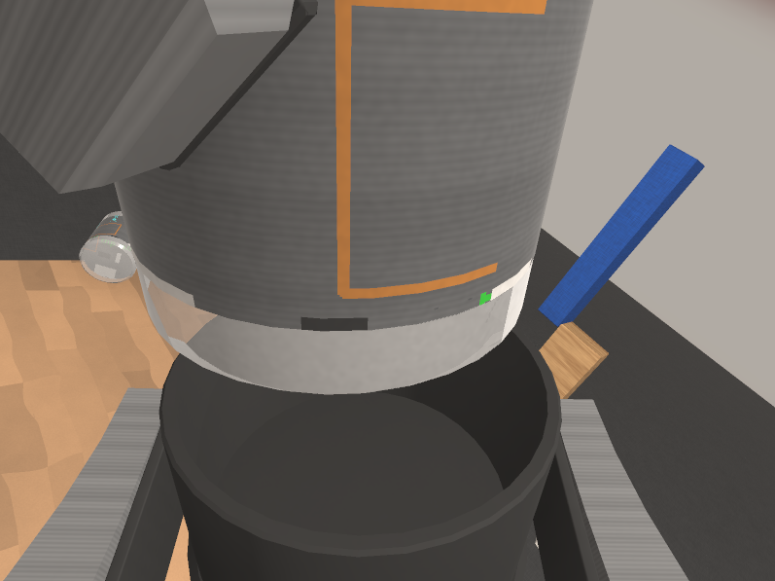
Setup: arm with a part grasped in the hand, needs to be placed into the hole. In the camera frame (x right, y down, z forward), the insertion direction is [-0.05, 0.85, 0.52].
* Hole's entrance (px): (365, 365)
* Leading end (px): (341, 282)
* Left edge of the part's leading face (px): (180, 280)
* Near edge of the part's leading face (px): (335, 394)
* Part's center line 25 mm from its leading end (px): (340, 47)
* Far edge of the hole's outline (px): (363, 277)
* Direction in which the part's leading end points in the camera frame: [-0.05, 0.85, 0.52]
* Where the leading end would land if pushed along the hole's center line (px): (341, 369)
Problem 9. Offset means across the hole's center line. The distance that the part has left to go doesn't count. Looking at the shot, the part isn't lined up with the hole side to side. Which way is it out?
Left
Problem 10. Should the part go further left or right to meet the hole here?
right
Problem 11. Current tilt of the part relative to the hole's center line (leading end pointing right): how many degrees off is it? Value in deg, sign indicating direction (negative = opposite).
0
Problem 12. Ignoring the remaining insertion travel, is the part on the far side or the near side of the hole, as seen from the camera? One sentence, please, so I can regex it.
It is on the near side.
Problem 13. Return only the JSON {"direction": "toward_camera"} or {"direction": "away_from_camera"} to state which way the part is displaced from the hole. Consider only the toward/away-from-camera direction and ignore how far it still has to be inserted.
{"direction": "toward_camera"}
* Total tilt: 0°
